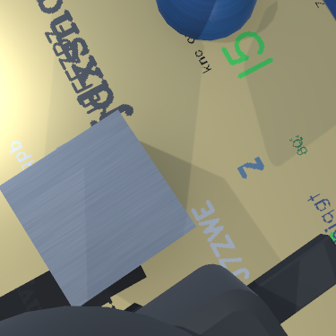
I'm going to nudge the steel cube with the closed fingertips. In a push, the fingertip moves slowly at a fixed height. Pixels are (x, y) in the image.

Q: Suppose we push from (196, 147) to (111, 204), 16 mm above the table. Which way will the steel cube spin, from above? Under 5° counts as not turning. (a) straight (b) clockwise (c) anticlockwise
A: a
